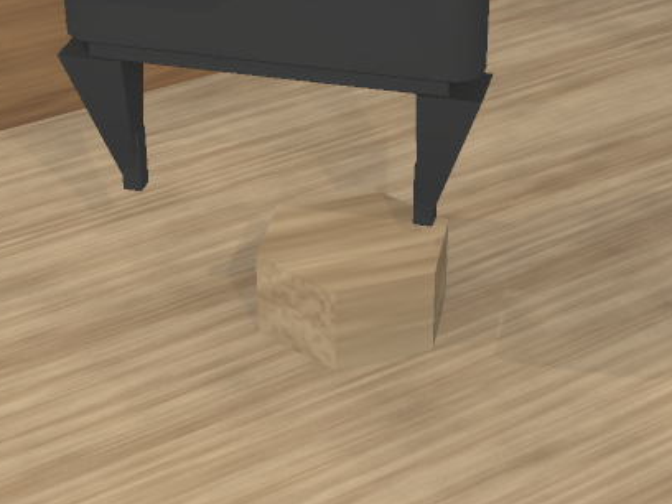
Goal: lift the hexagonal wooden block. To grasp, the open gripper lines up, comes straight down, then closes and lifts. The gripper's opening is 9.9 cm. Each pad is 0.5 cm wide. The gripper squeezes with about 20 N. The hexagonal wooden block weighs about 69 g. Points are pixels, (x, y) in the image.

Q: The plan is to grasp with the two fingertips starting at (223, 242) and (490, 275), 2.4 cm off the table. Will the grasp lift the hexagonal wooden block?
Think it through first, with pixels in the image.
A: Way in: clear.
The fingers overlap it by 0.9 cm from their tips.
Width at the pads: 6.3 cm
Once gripped, the pads press on it head-on.
Weight: about 69 g
Center of mass: (354, 276), 0.1 cm horizontally from the middle of where it's gripped
The pads can hold that.
Answer: Yes
